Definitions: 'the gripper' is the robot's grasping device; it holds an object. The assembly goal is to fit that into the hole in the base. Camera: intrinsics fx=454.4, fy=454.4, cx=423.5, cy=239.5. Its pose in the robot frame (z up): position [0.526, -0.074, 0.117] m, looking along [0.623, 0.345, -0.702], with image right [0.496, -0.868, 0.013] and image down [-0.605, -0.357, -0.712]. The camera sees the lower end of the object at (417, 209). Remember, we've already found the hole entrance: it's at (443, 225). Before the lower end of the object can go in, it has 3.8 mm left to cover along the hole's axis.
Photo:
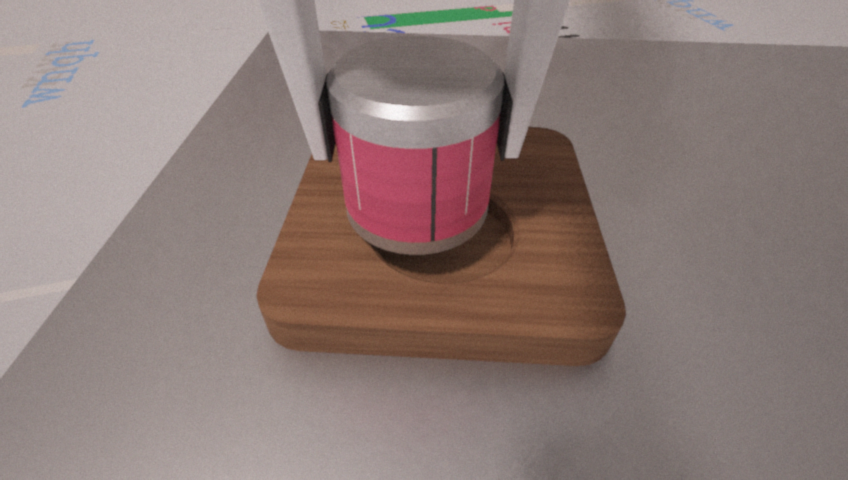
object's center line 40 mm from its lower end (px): (415, 77)
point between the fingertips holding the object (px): (416, 144)
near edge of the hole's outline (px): (443, 279)
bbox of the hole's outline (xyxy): [371, 181, 514, 279]
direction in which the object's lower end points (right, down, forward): [0.00, 0.71, 0.70]
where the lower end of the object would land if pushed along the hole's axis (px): (417, 218)
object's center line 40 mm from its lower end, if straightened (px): (417, 76)
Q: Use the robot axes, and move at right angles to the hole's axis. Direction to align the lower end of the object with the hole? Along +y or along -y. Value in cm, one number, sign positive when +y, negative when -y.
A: -0.80
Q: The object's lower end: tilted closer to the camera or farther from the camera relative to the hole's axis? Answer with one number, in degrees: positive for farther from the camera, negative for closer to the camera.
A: 0
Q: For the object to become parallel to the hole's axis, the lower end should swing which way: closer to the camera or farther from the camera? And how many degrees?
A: 0°
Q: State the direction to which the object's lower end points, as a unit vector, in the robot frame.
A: [0.01, -0.01, -1.00]
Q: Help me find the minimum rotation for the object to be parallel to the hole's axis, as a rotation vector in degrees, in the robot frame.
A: [0, 1, 0]
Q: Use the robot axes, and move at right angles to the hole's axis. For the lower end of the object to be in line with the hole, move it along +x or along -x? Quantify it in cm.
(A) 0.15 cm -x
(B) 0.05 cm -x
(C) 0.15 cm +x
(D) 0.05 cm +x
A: C
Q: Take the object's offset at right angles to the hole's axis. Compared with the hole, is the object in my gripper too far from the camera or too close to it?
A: It's too far from the camera.
